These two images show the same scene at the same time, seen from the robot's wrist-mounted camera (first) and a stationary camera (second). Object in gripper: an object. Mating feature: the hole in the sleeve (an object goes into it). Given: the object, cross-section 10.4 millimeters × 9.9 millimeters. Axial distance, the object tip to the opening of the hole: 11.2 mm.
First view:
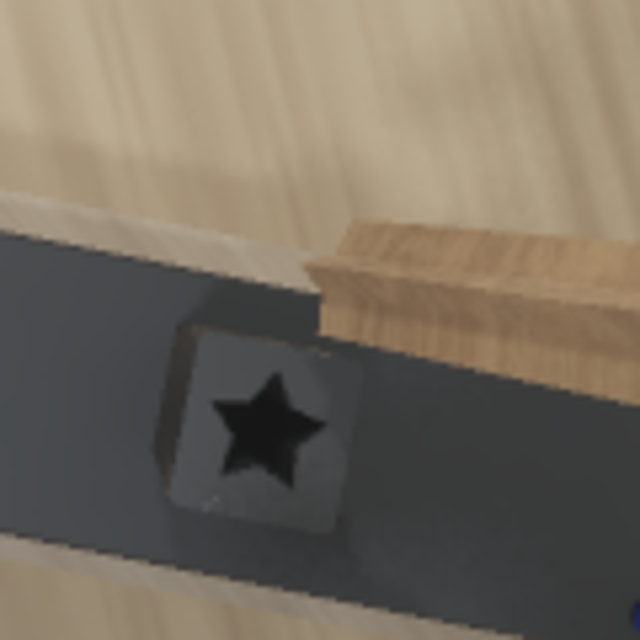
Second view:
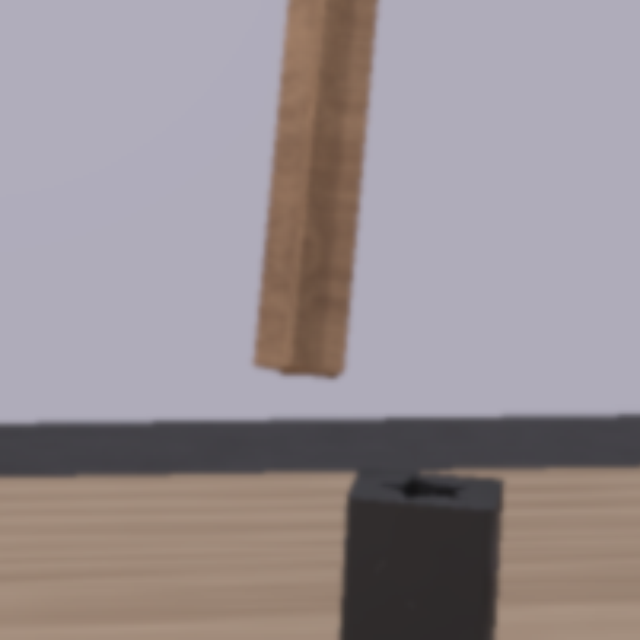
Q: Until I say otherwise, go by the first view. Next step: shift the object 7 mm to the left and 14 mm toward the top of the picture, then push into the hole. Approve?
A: No. That move goes the wrong way. Swing the object's back end 18 deg to the left and 4 deg toward the top of the picture, pivoting on its tip. Roll it 11 deg clockwise, as seen from its back end. Shift the object 7 mm to the left and 14 mm toward the bottom of the picture. Then slide it straight in.
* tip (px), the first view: (352, 282)
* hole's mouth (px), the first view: (266, 432)
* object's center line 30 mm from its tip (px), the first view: (541, 311)
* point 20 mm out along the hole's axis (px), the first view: (290, 452)
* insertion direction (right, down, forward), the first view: [-0.02, 0.10, 0.99]
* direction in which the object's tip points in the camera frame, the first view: [-0.33, 0.02, 0.94]
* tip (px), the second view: (301, 371)
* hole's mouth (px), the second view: (426, 488)
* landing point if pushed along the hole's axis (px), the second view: (296, 469)
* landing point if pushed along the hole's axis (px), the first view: (334, 282)
